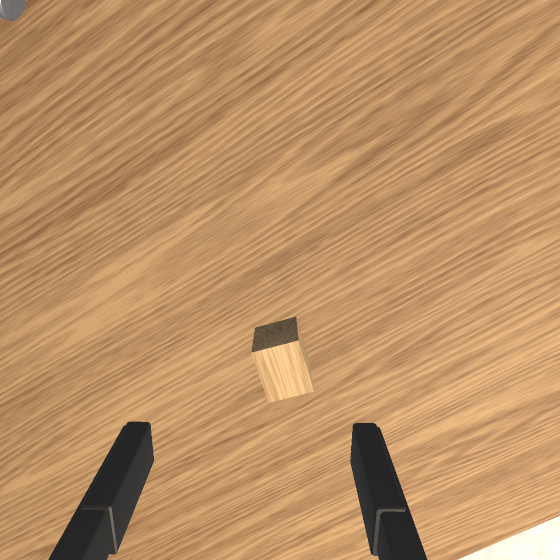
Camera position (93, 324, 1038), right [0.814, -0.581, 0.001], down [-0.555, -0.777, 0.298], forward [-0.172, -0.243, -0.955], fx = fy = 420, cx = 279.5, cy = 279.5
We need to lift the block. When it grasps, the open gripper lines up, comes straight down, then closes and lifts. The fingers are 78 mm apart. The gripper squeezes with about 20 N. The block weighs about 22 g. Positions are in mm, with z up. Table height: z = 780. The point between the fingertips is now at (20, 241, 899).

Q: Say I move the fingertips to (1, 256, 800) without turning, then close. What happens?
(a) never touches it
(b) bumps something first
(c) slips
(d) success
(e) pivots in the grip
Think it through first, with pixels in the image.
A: Open fingertips: (158, 334) and (285, 334)
Their height above the table: 20 mm
Way in: a finger hits the block at (286, 358).
Answer: b

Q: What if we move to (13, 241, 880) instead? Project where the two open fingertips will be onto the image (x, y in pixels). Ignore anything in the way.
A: (152, 420) and (330, 421)

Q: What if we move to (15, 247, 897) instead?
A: (134, 435) and (331, 436)

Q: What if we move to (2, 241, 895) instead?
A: (121, 457) and (311, 458)

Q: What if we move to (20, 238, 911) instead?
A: (149, 469) and (360, 470)

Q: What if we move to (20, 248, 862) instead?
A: (166, 380) and (330, 381)

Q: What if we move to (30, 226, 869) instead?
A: (208, 409) and (375, 410)

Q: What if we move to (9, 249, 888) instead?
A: (126, 424) and (312, 425)

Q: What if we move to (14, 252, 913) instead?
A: (107, 455) and (325, 456)
